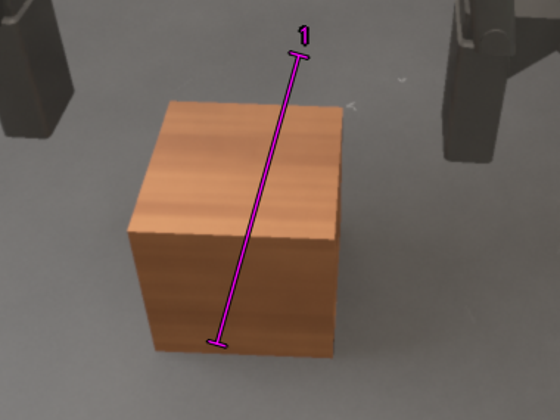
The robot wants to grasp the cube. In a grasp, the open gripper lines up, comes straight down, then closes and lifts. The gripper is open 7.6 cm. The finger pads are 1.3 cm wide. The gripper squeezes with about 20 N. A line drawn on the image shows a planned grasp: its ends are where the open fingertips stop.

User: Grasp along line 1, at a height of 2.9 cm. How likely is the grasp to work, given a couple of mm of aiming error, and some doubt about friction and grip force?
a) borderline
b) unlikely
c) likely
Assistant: c
